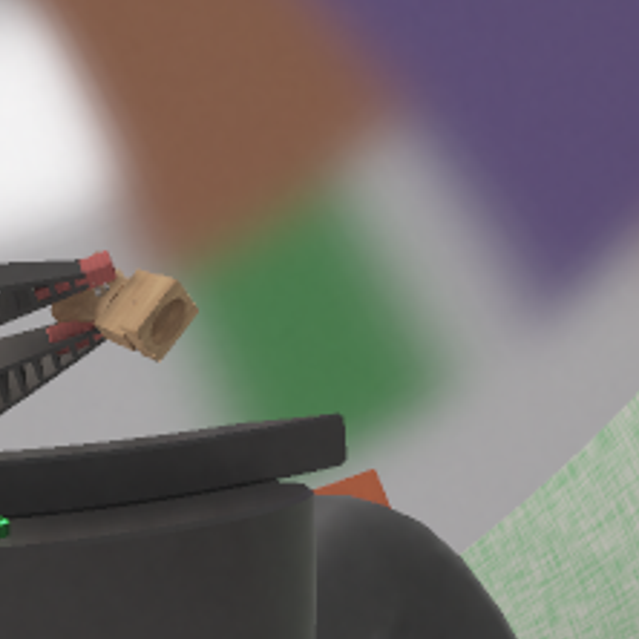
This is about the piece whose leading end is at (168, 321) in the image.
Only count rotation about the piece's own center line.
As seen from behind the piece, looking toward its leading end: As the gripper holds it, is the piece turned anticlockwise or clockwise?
clockwise
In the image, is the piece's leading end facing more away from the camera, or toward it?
toward
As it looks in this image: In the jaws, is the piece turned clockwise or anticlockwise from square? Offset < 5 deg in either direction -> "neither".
anticlockwise
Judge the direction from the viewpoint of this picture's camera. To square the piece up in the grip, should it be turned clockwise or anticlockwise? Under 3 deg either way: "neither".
clockwise
